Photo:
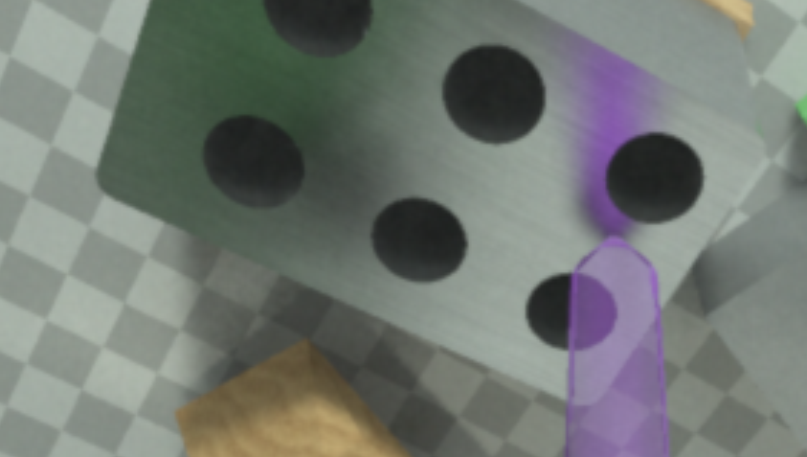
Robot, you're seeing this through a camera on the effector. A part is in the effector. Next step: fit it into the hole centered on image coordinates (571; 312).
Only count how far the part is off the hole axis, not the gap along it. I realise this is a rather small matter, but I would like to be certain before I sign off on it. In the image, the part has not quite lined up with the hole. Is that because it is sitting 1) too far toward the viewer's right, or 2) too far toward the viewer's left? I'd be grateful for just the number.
1
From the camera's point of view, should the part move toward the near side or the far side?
Toward the far side.
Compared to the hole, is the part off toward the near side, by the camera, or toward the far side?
Toward the near side, 14.4 mm.
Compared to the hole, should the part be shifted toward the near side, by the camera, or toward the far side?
Toward the far side, 14.4 mm.
